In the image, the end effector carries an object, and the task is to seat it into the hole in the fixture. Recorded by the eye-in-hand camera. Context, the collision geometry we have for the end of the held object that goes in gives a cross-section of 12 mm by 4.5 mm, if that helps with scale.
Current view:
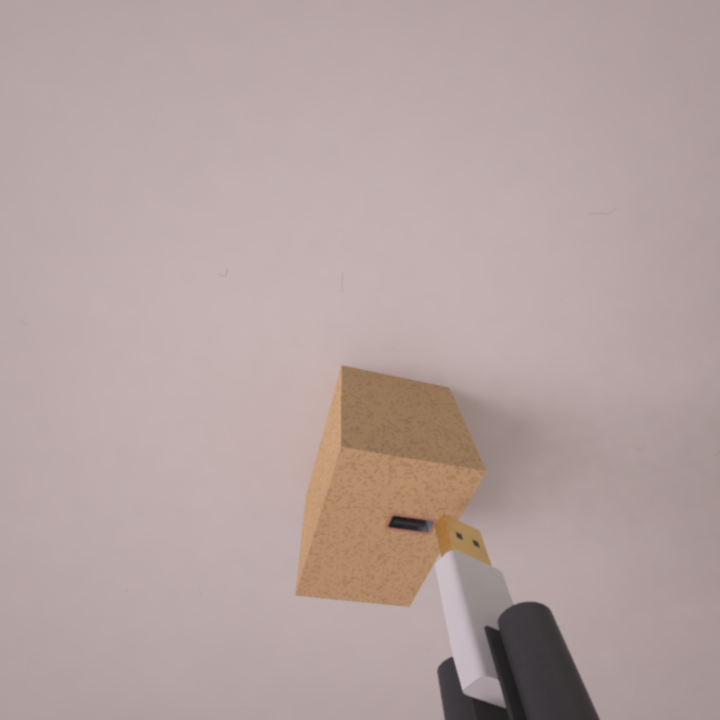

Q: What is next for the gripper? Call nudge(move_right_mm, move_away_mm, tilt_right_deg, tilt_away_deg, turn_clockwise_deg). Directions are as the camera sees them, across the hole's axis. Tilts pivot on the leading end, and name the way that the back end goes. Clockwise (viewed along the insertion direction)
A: nudge(-12.0, 4.7, 1, 5, -17)
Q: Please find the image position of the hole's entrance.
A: (411, 524)
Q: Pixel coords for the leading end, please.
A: (456, 526)
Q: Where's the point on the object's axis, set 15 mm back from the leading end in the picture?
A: (471, 579)
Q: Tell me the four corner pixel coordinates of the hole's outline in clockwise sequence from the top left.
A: (392, 515), (434, 521), (428, 532), (387, 527)
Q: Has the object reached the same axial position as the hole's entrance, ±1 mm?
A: No
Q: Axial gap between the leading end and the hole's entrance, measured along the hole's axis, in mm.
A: 7.2 mm
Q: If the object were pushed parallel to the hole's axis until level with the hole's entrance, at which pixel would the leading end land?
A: (450, 504)
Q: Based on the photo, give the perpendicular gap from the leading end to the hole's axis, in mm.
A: 12.9
